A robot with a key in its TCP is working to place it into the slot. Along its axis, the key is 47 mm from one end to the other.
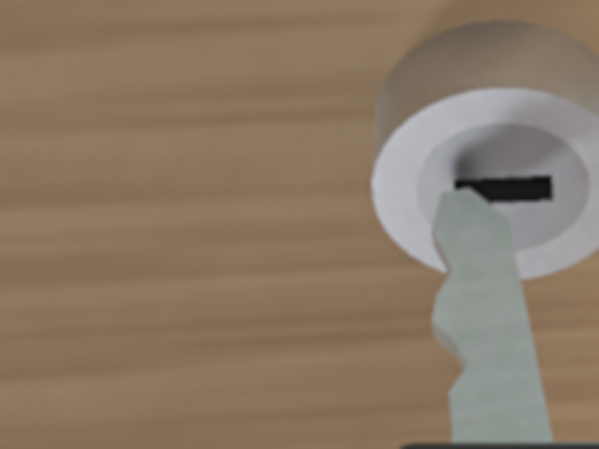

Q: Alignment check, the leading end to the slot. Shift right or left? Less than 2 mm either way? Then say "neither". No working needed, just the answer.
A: right
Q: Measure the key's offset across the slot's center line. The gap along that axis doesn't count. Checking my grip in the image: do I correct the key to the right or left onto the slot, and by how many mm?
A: Right, 3.4 mm
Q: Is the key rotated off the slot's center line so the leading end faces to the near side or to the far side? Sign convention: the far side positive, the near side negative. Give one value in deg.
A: -11
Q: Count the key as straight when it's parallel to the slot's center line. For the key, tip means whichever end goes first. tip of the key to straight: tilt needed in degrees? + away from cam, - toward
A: +11°
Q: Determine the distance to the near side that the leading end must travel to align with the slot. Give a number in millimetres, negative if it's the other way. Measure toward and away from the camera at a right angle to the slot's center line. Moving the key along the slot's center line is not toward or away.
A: -0.8
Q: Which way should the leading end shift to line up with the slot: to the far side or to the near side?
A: far side
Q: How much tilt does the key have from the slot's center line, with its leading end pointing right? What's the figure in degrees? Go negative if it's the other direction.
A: -7
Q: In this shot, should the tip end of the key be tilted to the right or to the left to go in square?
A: It should be tilted to the right.
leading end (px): (456, 198)
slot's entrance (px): (503, 189)
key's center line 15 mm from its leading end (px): (488, 382)
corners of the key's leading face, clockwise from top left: (441, 192), (469, 188), (470, 204), (442, 208)
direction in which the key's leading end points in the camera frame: [-0.19, -0.79, 0.58]
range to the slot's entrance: 11.1 cm
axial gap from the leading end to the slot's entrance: 1.6 mm
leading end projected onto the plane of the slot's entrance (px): (455, 183)
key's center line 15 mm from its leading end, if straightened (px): (457, 358)
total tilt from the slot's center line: 13°
